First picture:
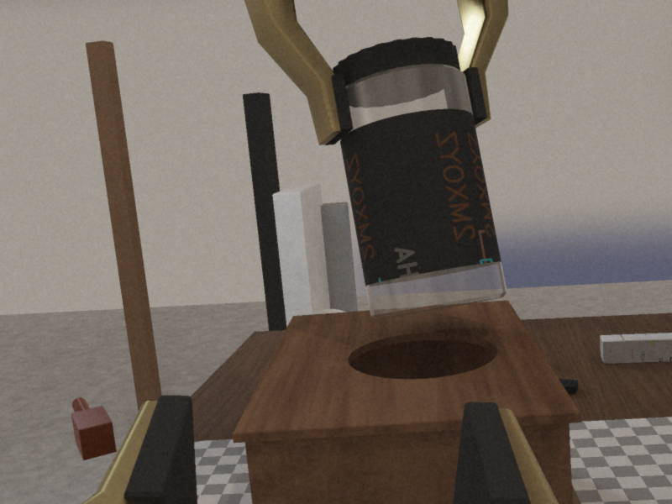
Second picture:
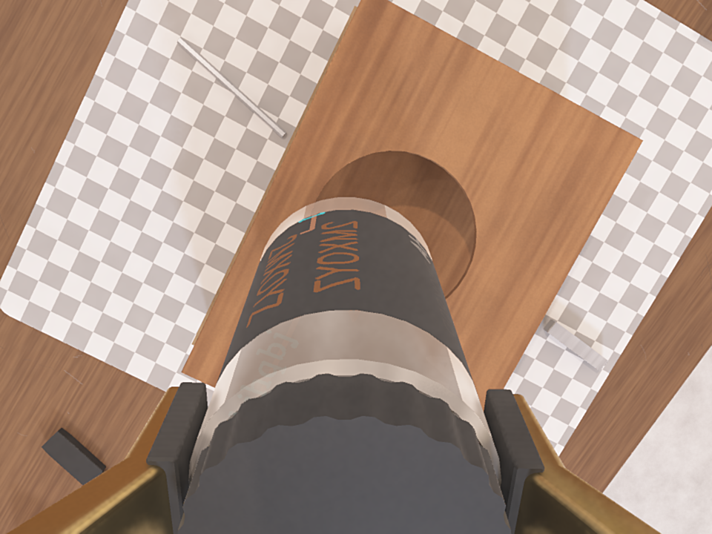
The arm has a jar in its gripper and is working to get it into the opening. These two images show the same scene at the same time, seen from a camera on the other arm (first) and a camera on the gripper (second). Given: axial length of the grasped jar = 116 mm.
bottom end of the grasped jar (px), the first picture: [439, 308]
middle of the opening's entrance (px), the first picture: [421, 353]
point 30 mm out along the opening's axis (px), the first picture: [416, 286]
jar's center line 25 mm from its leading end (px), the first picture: [429, 254]
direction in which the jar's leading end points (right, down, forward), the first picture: [0.17, 0.98, -0.09]
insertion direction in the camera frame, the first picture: [0.09, 0.98, 0.16]
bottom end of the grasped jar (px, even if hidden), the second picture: [346, 279]
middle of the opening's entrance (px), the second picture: [392, 236]
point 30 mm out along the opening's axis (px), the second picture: [401, 245]
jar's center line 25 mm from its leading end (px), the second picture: [346, 311]
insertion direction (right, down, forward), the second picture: [-0.03, -0.15, 0.99]
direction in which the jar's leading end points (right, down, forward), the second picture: [-0.01, -0.40, 0.92]
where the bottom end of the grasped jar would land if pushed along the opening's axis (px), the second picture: [345, 272]
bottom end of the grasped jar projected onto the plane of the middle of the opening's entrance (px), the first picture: [441, 338]
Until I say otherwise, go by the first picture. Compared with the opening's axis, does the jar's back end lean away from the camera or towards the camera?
away
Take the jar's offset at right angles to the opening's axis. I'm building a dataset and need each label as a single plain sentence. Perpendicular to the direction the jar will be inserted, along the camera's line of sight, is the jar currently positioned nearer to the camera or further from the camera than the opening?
It is positioned further from the camera.
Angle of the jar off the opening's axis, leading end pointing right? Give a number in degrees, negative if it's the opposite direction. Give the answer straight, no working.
+6
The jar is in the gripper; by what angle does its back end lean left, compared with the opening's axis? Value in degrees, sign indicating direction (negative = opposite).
+6
